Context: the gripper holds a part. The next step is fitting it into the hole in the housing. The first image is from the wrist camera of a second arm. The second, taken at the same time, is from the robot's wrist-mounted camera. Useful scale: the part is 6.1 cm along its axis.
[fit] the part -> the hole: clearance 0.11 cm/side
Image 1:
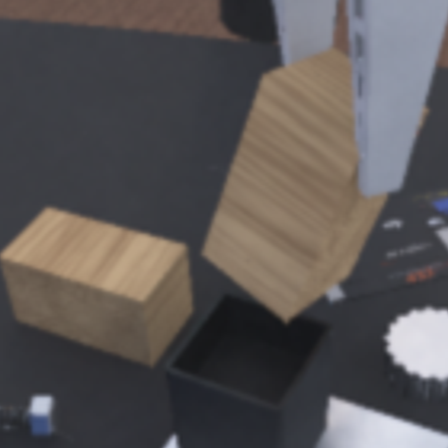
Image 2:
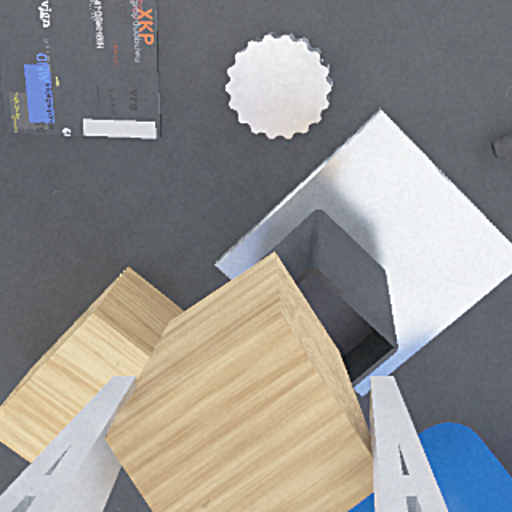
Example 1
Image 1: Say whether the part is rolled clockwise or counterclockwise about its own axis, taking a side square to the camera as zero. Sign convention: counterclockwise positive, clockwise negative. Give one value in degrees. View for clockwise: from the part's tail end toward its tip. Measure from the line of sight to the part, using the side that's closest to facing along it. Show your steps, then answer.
Across its tip, its midline runs from (236, 233) to (318, 297)
Square to the camera, that would run from (226, 243) to (327, 285)
So it's rolled about 23° clockwise
=> -23

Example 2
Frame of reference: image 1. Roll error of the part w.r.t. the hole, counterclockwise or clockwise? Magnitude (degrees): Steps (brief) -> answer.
Across its tip, its midline runs from (236, 233) to (318, 297)
Matched to the hole, that would run from (230, 238) to (324, 291)
So it's rolled about 13° clockwise
=> 13° clockwise

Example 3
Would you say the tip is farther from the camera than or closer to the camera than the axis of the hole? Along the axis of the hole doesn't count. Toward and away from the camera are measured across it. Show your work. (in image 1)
Image 1: tip at (277, 264), hole at (250, 346)
Image 2: tip at (255, 336), hole at (312, 346)
Let g be the gap along the axis, d the offset away from image 1's camera, and s the offset to the right in image 1
s ≈ 8.4 mm
In image 1 it looks 23.2 mm out along the axis: 0.7 g + 0.71 d - 0.02 s = 23.2
In image 2 it looks -15.0 mm across the axis (right is positive): -0.97 d + 0.24 s = -15.0
Solving: g = 15.6 mm, d = 17.5 mm
=> Farther

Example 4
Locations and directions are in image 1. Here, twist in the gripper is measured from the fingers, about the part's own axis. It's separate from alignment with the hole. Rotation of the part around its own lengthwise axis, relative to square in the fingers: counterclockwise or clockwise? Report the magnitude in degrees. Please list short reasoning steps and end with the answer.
Across its tip, its midline runs from (236, 233) to (318, 297)
Square in the fingers, that would run from (260, 227) to (294, 304)
So it's rolled about 33° counterclockwise
=> 33° counterclockwise

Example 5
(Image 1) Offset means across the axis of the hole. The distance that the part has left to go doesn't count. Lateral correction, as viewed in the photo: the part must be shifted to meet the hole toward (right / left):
Left

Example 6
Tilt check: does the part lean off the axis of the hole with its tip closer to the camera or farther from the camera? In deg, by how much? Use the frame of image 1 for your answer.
2° farther

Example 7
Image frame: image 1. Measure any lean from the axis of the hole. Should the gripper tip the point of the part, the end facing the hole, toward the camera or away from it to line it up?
Toward the camera
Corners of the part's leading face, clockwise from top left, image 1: (202, 253), (268, 214), (348, 275), (286, 321)
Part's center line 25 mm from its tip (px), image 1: (304, 199)
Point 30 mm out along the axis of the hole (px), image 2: (306, 421)
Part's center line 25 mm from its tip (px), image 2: (254, 372)
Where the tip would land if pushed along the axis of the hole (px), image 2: (263, 304)
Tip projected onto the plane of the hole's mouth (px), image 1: (277, 303)
